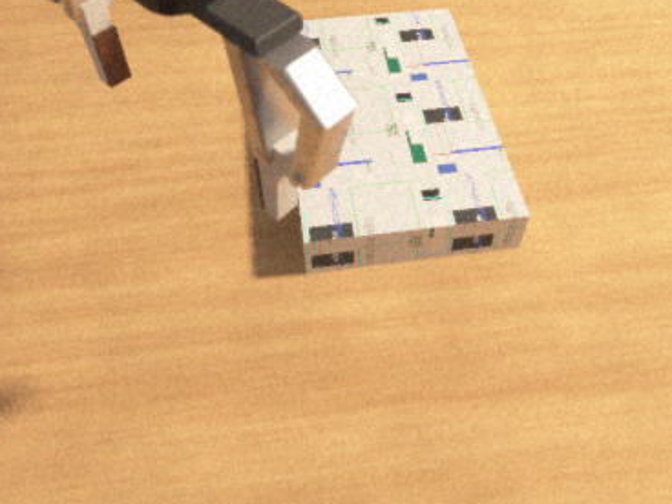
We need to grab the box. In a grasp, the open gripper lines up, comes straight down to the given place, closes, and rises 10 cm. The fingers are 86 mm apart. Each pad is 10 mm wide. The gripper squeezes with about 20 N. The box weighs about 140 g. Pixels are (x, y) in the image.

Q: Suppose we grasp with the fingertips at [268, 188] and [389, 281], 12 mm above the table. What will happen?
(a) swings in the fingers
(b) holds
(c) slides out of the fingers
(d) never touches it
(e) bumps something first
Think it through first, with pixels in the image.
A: Way in: clear.
The fingers overlap it by 16 mm from their tips.
They meet a corner or a slope.
That's too steep for friction to hold.
Answer: c
